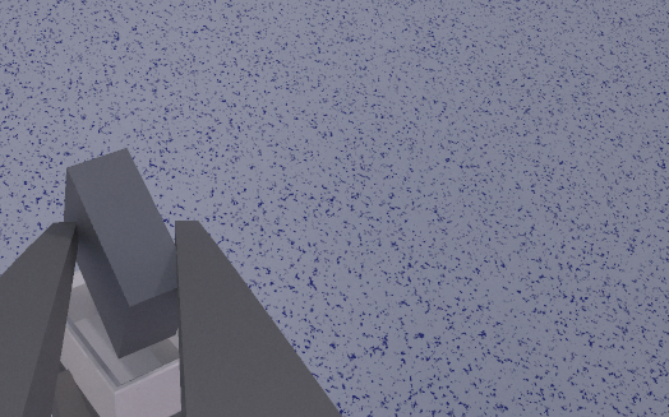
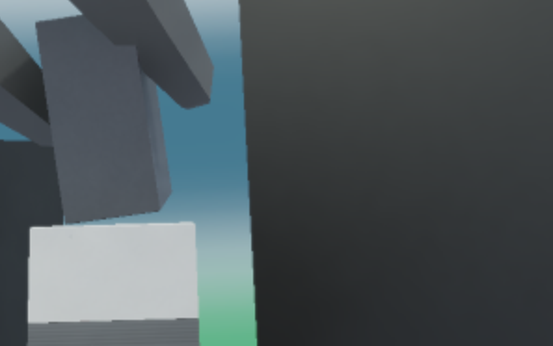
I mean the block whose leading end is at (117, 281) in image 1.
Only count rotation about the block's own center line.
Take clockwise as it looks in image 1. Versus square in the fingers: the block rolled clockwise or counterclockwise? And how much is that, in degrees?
24 deg counterclockwise
